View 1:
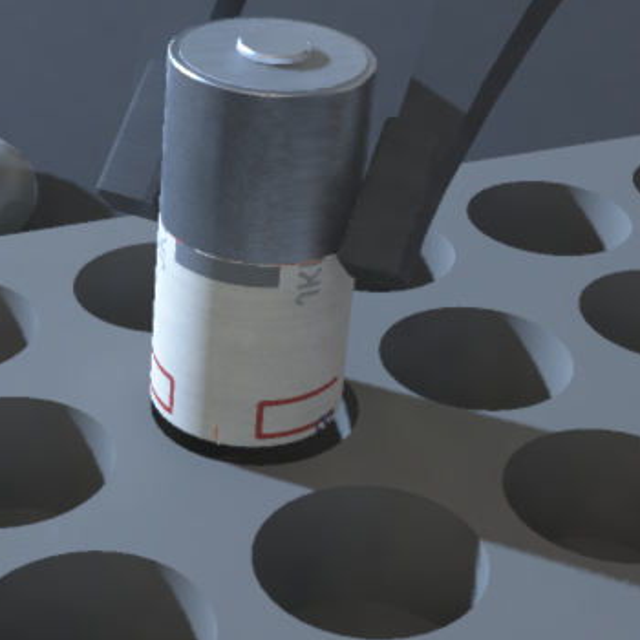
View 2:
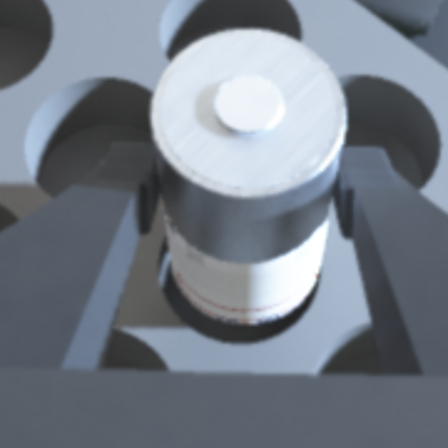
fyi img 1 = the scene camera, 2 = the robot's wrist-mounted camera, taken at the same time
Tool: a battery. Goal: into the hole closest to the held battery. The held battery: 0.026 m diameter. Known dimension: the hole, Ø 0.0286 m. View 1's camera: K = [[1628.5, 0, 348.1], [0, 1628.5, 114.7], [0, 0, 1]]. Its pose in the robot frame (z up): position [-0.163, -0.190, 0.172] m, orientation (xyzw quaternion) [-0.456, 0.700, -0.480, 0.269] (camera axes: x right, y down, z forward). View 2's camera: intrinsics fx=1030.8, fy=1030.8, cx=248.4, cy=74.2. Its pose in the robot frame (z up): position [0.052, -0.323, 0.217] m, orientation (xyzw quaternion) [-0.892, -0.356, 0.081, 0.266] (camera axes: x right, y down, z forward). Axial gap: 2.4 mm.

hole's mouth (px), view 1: (255, 403)
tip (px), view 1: (246, 392)
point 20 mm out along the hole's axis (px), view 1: (261, 276)
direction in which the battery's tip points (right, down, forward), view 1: [-0.09, 0.91, 0.40]
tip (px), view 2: (245, 251)
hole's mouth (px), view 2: (239, 264)
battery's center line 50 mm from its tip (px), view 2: (248, 108)
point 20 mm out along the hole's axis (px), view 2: (244, 217)
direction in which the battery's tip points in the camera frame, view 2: [-0.01, 0.53, 0.85]
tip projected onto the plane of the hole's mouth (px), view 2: (244, 257)
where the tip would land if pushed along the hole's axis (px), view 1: (245, 407)
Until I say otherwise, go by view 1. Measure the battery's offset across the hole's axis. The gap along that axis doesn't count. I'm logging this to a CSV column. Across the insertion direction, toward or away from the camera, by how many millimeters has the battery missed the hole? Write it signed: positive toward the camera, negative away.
0.9
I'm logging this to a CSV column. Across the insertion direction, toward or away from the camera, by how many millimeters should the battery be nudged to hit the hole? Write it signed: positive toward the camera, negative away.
-0.9
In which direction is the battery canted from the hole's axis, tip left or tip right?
left
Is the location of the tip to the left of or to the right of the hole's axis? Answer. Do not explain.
left
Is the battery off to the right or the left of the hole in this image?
The left
